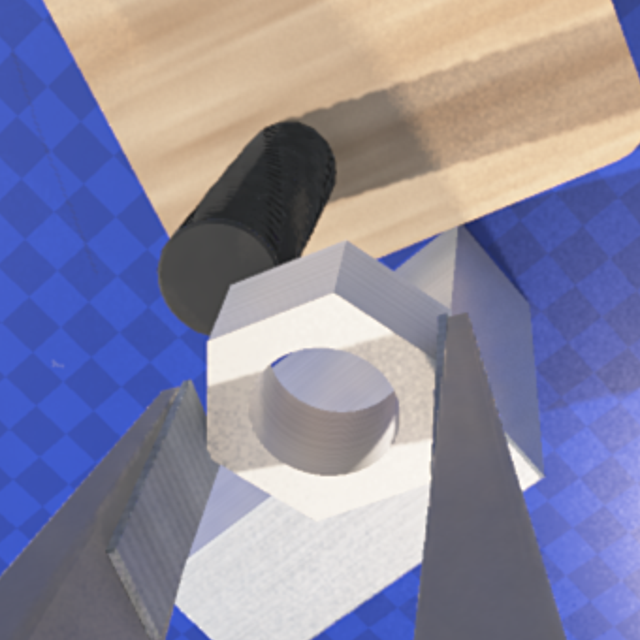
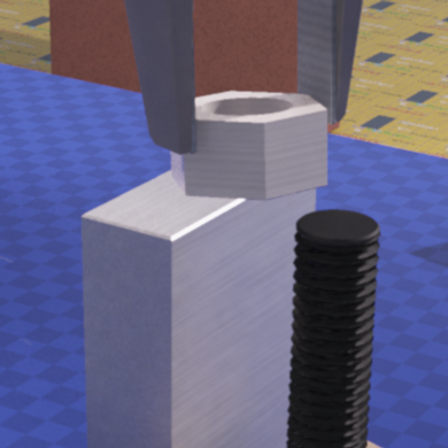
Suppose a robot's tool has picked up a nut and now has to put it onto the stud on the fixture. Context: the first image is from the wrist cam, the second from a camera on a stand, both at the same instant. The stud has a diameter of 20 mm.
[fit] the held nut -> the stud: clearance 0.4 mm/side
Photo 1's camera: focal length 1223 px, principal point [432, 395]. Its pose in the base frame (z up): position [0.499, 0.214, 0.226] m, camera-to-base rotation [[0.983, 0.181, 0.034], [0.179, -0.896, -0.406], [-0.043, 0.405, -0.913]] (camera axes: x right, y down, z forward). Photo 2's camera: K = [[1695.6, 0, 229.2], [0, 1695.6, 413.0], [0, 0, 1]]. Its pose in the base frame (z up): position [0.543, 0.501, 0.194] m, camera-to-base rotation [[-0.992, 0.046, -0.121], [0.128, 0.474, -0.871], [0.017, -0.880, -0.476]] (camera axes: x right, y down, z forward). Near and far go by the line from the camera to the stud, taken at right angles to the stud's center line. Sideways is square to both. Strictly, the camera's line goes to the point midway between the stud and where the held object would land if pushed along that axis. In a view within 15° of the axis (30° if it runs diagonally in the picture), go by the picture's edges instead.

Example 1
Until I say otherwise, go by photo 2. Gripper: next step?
Tilt the nut's back end 2.8 degrees right and 6.9 degrees towards the camera, pivoting on its leading end. Shift the nut 21 mm right and 1 mm towards the camera. Then slide it straight on.
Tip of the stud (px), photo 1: [218, 280]
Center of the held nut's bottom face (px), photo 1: [337, 352]
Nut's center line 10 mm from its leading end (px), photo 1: [330, 387]
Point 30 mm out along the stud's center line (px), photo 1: [172, 354]
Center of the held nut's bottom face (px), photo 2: [248, 181]
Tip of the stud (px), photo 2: [337, 223]
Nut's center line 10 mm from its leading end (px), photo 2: [247, 137]
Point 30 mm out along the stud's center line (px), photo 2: [344, 96]
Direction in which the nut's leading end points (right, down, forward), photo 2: [0.03, 0.93, 0.36]
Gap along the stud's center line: 9 mm
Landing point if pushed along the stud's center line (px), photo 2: [247, 219]
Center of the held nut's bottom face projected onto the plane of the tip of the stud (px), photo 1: [344, 330]
